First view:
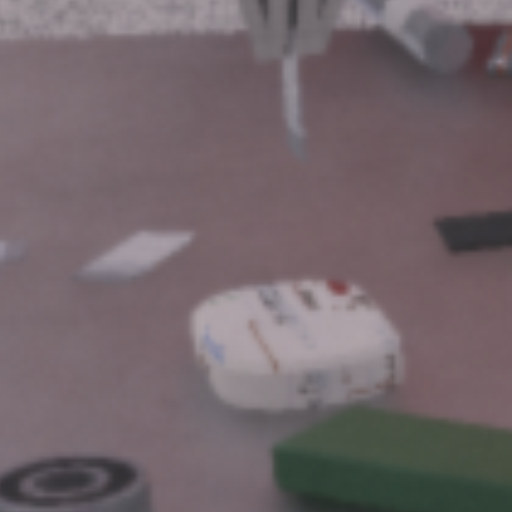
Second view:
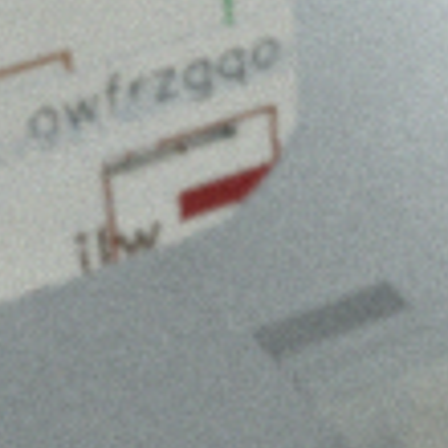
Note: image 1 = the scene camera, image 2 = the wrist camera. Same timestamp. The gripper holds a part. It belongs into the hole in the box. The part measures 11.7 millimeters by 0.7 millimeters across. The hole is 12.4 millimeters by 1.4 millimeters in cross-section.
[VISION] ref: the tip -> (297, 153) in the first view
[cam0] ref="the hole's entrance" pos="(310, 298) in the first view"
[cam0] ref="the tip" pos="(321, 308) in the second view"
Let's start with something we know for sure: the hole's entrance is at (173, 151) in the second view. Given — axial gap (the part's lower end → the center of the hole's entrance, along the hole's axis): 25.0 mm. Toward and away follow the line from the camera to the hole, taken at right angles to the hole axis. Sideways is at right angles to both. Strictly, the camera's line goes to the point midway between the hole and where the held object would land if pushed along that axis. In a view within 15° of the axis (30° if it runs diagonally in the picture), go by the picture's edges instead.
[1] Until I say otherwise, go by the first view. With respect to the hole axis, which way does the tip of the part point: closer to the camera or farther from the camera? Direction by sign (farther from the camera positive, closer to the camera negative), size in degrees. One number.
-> 0
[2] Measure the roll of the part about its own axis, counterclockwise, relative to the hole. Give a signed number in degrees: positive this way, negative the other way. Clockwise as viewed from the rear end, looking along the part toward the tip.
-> 0
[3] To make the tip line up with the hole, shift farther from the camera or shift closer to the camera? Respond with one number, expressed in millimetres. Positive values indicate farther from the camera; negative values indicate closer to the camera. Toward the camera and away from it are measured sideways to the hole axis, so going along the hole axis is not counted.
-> 0
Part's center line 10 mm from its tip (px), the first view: (292, 94)
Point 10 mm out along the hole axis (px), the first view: (305, 241)
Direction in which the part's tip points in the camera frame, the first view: [0.10, 0.97, 0.21]
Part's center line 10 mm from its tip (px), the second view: (388, 380)
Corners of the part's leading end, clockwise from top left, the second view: (253, 330), (387, 280), (387, 287), (253, 338)
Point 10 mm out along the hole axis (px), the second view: (229, 211)
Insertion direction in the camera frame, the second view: [-0.53, -0.54, 0.65]
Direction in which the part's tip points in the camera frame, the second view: [-0.53, -0.54, 0.65]
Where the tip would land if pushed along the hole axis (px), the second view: (173, 151)
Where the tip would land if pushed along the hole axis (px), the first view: (310, 298)
